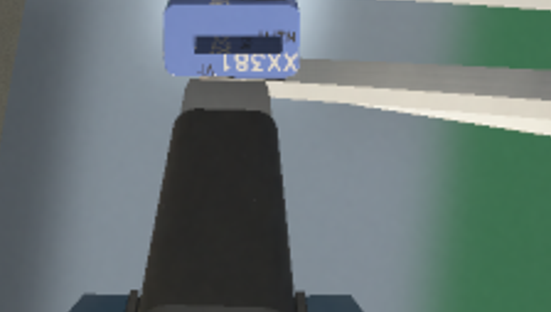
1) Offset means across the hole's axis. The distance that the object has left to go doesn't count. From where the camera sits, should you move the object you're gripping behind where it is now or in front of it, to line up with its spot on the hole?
In front
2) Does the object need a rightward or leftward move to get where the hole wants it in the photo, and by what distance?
Rightward, 1.9 mm
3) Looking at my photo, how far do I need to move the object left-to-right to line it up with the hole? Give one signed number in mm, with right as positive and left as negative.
+1.9 mm
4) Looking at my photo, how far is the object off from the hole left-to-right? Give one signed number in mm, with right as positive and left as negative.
-1.9 mm
